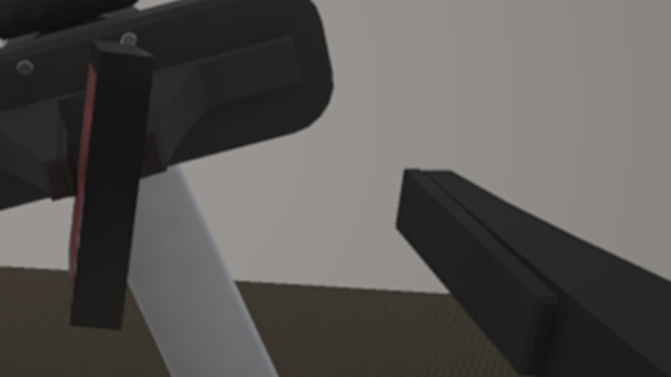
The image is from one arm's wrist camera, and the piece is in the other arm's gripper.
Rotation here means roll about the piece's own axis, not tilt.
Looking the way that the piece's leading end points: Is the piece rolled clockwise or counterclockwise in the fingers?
counterclockwise
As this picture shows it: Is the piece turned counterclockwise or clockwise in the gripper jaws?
clockwise
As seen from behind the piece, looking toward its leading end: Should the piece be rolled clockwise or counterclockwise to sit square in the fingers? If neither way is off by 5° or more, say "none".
clockwise
